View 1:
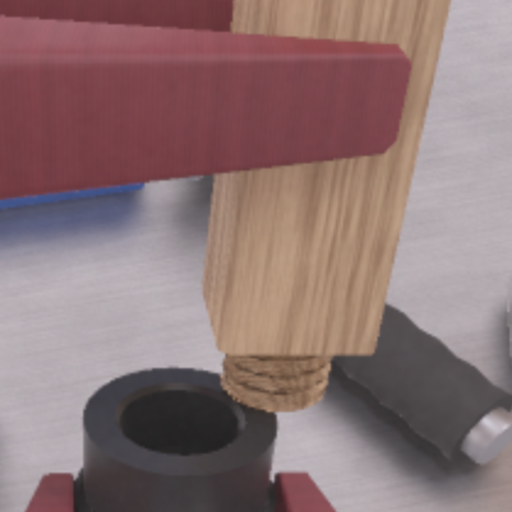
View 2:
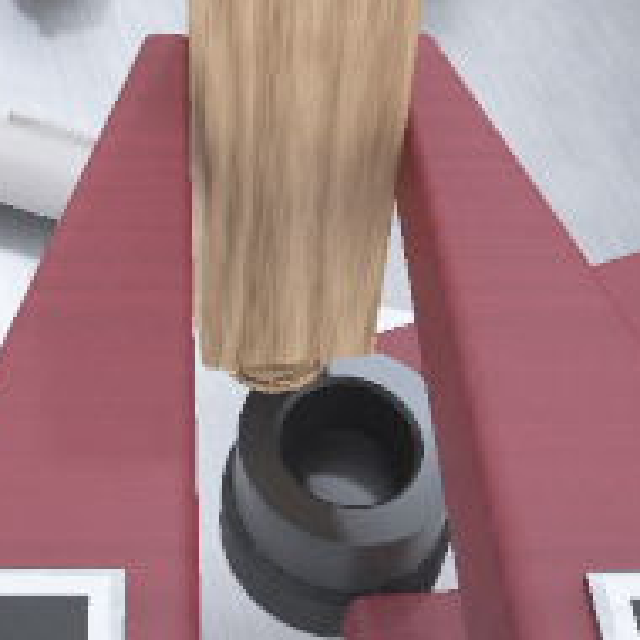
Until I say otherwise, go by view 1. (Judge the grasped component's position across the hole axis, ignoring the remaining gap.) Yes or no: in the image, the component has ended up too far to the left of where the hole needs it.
No

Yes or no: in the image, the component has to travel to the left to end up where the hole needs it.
Yes

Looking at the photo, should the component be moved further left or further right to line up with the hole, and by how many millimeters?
Further left, 13 mm

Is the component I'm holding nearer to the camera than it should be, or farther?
It's farther than it should be.

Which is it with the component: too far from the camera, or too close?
Too far from the camera, 10 mm.

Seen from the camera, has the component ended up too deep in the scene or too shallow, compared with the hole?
Too deep
